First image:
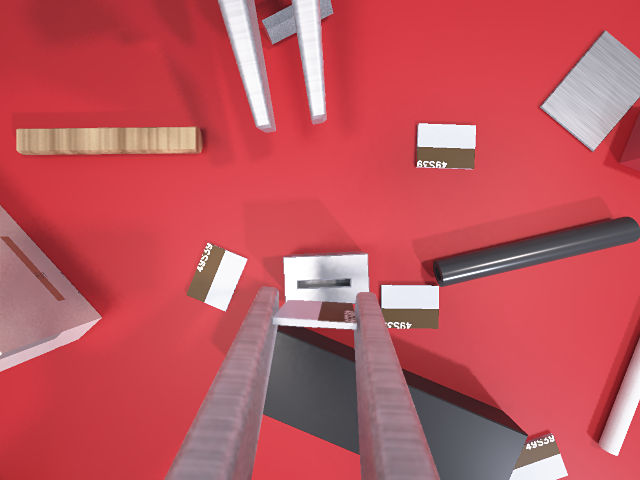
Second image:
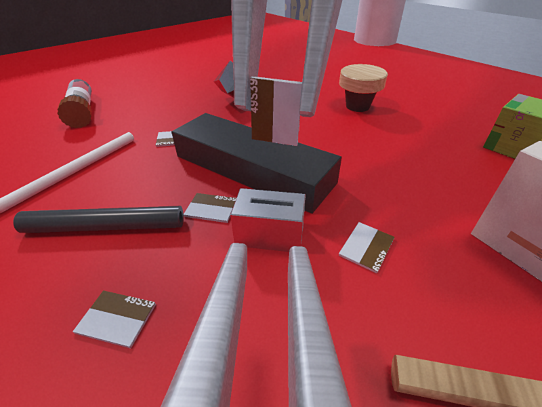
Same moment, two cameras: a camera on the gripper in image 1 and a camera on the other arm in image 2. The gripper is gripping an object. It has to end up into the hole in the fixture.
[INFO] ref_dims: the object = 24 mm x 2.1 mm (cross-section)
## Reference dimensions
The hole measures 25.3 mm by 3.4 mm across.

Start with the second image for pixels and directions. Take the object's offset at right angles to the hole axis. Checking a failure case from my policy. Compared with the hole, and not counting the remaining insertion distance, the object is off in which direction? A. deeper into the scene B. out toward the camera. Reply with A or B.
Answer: A

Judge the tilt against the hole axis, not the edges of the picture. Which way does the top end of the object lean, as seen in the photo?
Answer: Right

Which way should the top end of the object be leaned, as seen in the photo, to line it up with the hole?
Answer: Left

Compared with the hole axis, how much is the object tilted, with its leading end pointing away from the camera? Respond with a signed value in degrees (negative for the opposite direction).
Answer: 1

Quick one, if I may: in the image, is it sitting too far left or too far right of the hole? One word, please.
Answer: right

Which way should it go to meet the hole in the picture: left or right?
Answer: Left

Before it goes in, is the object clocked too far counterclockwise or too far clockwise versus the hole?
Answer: clockwise

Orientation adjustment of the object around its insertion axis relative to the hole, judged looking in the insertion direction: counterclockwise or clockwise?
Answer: counterclockwise

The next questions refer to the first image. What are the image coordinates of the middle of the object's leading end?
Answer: (319, 303)

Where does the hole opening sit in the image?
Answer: (324, 283)

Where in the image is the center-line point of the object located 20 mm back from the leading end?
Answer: (316, 315)

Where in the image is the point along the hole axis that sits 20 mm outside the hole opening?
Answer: (324, 289)

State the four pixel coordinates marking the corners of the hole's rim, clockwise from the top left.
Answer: (298, 281), (350, 279), (350, 286), (298, 288)

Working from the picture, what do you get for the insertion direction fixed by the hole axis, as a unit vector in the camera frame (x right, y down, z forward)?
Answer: [0.01, -0.01, 1.00]

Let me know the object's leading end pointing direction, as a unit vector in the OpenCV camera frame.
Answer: [0.05, 0.01, 1.00]

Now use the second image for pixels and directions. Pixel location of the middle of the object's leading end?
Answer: (274, 141)

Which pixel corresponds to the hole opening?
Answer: (271, 202)

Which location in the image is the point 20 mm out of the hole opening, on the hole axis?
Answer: (271, 175)

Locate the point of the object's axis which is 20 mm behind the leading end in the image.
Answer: (275, 105)

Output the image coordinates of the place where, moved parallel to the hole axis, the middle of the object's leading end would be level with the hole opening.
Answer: (275, 199)

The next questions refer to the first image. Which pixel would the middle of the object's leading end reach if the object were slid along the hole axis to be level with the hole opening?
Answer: (320, 288)

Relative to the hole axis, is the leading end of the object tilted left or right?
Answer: right
